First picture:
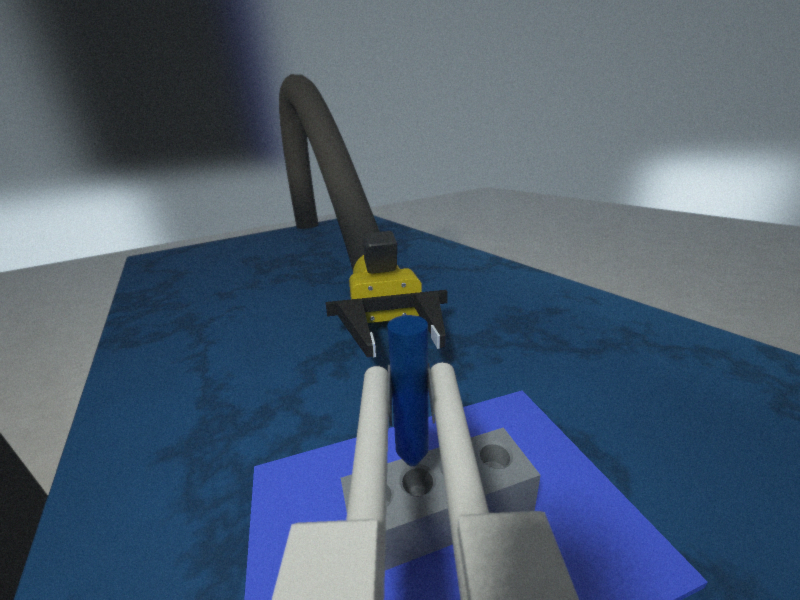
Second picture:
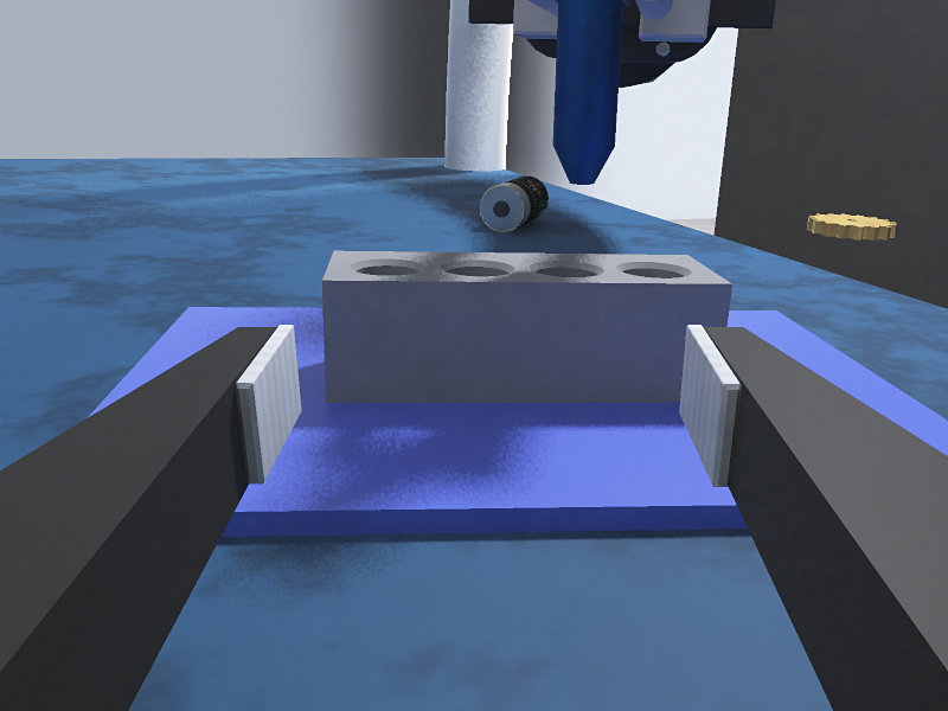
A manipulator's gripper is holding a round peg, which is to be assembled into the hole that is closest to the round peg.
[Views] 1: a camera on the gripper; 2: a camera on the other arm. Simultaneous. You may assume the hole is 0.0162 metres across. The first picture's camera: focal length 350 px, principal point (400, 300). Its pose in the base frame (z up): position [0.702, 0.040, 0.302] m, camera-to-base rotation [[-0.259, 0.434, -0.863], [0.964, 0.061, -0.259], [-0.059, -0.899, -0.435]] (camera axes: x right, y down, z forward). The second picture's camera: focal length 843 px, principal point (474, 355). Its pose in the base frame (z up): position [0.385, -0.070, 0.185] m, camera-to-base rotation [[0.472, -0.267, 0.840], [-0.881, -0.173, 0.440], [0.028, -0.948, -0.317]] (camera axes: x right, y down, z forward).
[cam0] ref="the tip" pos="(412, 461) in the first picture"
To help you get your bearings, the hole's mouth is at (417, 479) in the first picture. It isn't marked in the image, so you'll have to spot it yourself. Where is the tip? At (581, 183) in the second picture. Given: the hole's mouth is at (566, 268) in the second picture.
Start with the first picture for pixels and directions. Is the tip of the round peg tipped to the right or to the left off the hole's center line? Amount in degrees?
1 degree left

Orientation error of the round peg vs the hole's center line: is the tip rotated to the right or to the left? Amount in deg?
1 degree left

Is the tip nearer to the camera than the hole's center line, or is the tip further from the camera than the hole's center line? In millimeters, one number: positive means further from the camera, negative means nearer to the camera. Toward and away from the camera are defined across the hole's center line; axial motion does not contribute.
-5.9

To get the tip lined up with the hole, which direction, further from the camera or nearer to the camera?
Further
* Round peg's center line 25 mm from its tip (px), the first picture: (411, 422)
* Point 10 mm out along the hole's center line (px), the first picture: (416, 466)
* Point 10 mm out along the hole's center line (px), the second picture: (568, 229)
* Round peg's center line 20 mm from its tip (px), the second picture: (586, 101)
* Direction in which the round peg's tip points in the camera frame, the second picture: [-0.01, 0.95, 0.31]
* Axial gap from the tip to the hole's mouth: 21.0 mm
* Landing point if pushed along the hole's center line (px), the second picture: (576, 264)
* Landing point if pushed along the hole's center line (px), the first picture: (414, 490)

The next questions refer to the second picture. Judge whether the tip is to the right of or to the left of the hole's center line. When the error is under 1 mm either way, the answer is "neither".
Right
